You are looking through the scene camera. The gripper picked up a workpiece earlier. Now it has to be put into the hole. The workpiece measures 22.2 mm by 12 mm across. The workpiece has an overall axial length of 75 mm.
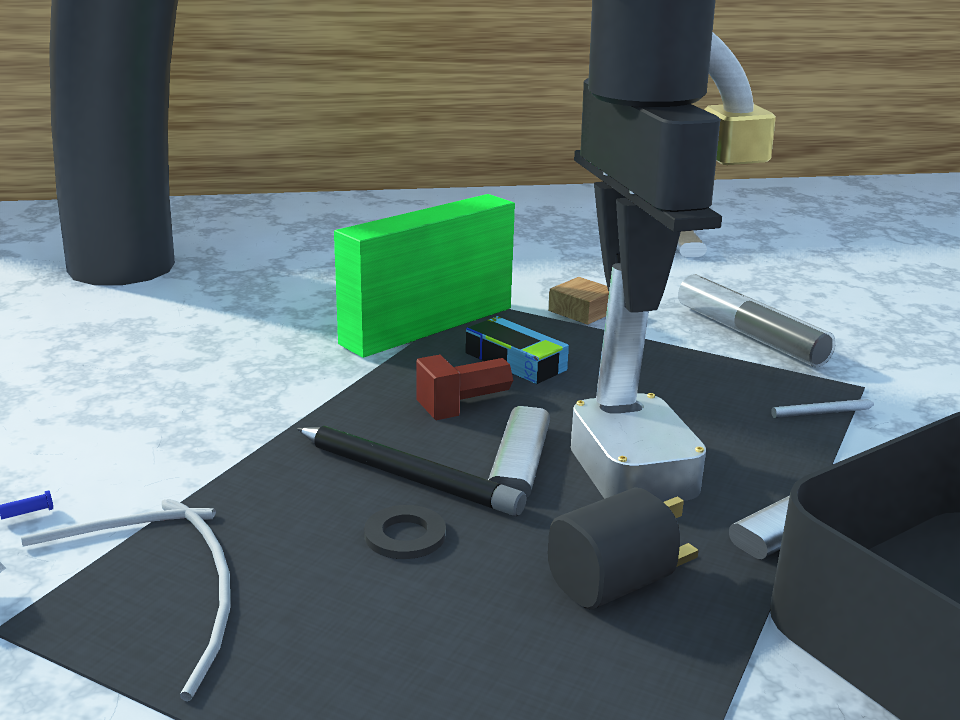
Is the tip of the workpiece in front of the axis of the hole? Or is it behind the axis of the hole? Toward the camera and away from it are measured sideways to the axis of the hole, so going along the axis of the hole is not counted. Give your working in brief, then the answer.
Leading end at x=616, y=399, hole at x=621, y=406
Gap along the axis ≈ 2.3 mm
Pushed straight in, it lands at x=615, y=403
Its miss has a component of 2.2 px away from the viewer
Scale that way ≈ 0.86 px/mm
Offset = 2.2 / 0.86 = 2.6 mm
Answer: behind

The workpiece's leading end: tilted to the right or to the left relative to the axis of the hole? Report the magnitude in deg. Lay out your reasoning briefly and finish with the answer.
Leading end at x=616, y=399
50 mm back along its center line: x=627, y=313
If it were straight, that would be at x=623, y=312
The difference has a component of 3.8 px to the right
At about 1.98 px/mm, that's 3.8 / 1.98 = 1.9 mm
Its top leans asin(1.9 / 50) = 2° that way, so its leading end points to the left
Answer: left, 2 degrees

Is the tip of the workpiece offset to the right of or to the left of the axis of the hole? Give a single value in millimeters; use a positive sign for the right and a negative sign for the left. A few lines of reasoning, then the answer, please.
Leading end at x=616, y=399, hole at x=621, y=406
Gap along the axis ≈ 2.3 mm
Pushed straight in, it lands at x=615, y=403
Its miss has a component of 6.4 px to the left
Scale that way ≈ 1.9 px/mm
Offset = 6.4 / 1.9 = 3.4 mm
Answer: -3.4

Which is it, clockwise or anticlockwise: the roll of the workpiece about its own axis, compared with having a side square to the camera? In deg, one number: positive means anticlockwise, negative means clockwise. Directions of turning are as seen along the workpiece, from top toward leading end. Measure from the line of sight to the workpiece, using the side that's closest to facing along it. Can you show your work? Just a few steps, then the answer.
Across its leading end, its midline runs from x=596, y=401 to x=635, y=398
Square to the camera, that would run from x=595, y=397 to x=636, y=402
So it's rolled about 25° anticlockwise
Answer: 25

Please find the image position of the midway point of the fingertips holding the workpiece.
x=632, y=301

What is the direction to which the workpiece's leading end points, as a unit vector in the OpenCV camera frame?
[-0.06, 0.90, 0.43]
